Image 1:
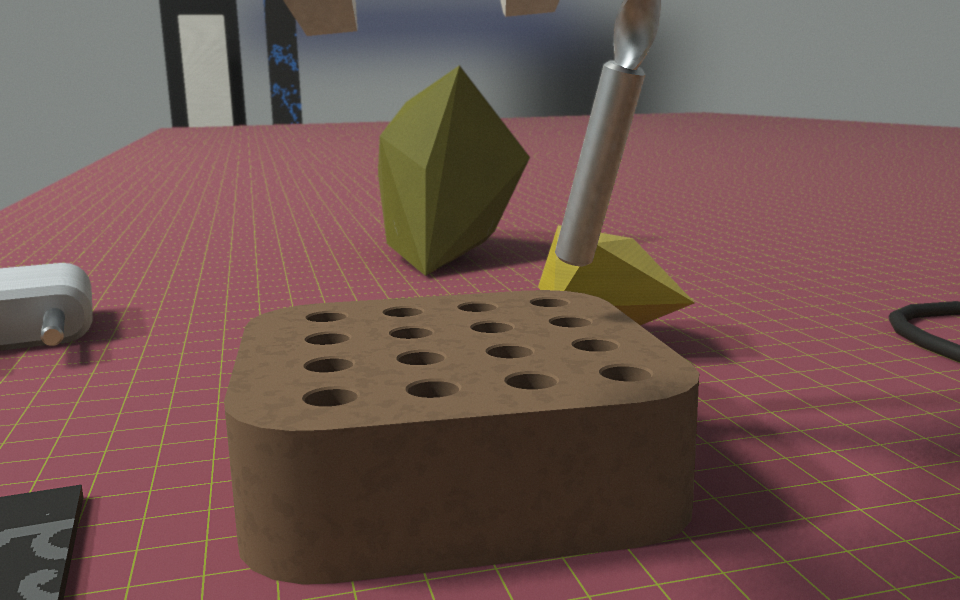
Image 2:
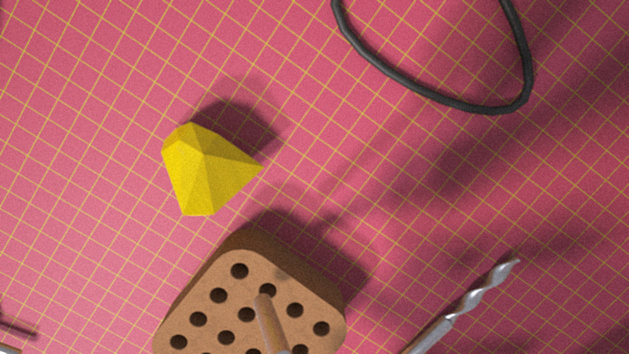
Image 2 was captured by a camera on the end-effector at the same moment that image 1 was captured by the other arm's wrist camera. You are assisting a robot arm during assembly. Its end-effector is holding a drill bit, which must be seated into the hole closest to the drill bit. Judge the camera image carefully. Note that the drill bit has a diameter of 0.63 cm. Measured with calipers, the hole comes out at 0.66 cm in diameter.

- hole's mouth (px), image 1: (570, 321)
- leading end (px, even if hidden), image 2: (261, 300)
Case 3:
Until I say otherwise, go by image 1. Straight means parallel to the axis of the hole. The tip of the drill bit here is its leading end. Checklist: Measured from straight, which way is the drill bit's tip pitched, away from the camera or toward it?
The tip is pitched 10° away from the camera.
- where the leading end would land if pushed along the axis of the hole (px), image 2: (264, 285)
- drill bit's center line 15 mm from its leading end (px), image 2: (270, 326)
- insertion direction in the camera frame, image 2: [-0.02, -0.27, 0.96]
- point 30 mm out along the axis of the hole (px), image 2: (258, 344)
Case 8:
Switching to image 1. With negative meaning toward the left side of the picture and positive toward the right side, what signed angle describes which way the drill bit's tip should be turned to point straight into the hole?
+14°
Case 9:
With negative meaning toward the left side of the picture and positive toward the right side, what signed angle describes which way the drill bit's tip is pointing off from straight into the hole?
-14°
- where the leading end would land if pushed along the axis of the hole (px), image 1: (572, 317)
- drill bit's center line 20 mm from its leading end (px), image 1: (605, 140)
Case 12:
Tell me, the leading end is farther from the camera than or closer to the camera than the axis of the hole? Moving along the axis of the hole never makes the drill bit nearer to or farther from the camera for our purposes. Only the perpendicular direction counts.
farther
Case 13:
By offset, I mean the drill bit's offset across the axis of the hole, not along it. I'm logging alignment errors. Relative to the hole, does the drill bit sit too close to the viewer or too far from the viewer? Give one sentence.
It sits too far from the viewer.
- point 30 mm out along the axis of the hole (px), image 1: (572, 133)
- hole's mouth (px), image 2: (268, 291)
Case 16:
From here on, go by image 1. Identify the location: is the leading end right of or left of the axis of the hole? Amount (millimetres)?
0 mm
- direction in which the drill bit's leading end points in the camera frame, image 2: [-0.30, -0.26, 0.92]
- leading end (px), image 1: (572, 259)
